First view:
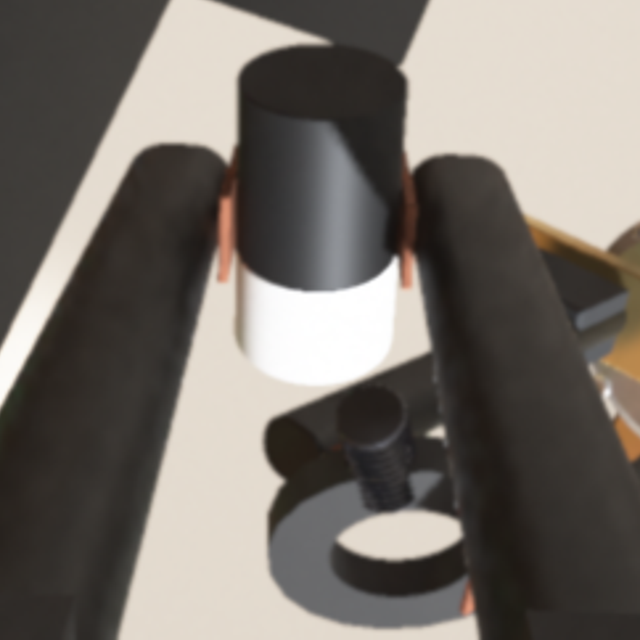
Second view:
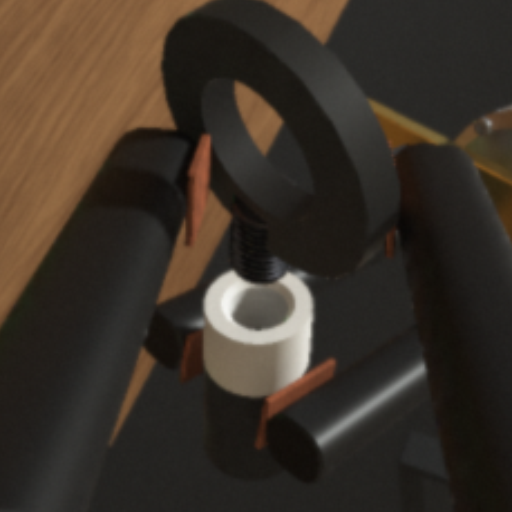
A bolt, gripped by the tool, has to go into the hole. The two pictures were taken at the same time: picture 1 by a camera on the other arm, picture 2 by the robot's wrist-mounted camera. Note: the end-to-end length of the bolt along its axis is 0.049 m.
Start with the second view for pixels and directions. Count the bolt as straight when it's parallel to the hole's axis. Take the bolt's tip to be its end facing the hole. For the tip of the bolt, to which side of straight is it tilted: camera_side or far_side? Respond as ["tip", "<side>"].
["tip", "far_side"]

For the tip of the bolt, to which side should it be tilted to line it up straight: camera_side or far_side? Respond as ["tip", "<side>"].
["tip", "camera_side"]

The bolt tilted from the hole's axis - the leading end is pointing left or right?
Left

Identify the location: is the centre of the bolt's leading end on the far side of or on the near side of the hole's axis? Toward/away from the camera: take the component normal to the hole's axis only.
Near side

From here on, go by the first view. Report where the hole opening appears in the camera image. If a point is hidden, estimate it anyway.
(312, 329)

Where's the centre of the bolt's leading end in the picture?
(370, 414)

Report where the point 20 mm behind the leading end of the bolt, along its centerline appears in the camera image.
(393, 501)

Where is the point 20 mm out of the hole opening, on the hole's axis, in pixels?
(307, 458)

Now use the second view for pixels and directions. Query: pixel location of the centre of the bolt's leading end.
(261, 257)

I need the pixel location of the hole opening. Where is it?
(258, 302)

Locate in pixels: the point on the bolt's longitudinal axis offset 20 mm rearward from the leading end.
(268, 178)

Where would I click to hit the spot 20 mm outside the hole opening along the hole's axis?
(262, 209)

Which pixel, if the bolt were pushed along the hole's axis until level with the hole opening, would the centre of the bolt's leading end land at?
(256, 355)

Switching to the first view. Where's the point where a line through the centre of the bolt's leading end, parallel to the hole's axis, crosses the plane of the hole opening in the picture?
(378, 288)
